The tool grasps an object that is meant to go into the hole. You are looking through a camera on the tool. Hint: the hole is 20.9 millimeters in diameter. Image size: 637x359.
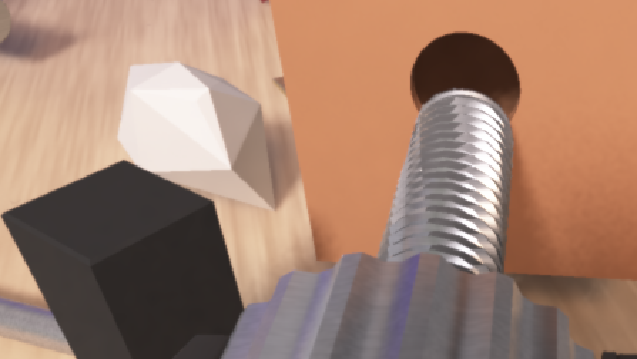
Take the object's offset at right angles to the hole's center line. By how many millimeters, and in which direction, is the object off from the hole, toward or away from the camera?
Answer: 9 mm away from the camera
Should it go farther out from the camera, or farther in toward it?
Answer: Farther in toward the camera, 9 mm.
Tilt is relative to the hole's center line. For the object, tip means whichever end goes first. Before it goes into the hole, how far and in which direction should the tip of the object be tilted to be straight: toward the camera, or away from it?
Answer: 2° away from the camera
